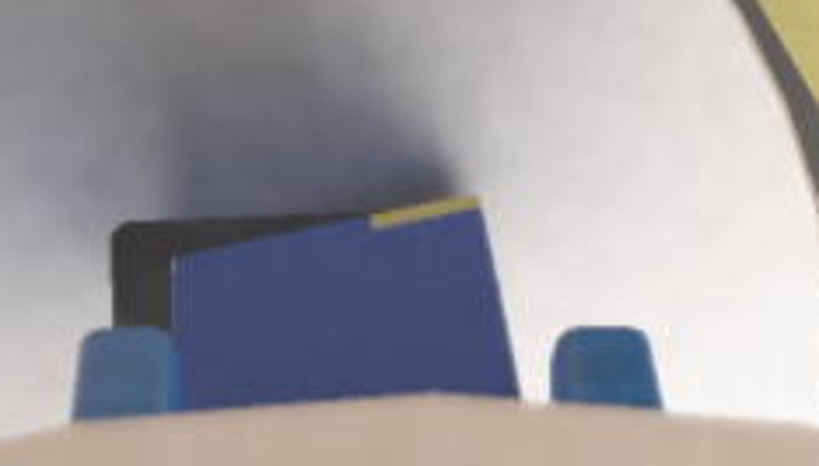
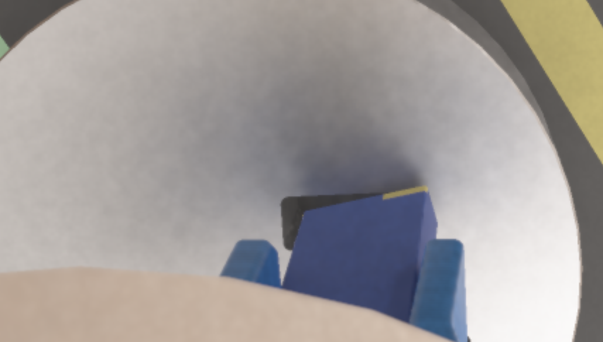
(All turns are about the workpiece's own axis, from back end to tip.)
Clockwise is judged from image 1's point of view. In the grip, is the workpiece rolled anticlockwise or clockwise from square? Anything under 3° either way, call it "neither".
anticlockwise
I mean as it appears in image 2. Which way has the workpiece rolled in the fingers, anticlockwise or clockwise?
anticlockwise
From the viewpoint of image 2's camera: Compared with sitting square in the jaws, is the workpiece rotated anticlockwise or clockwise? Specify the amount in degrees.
anticlockwise, 12°
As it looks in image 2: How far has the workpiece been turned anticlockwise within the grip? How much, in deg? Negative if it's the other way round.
12
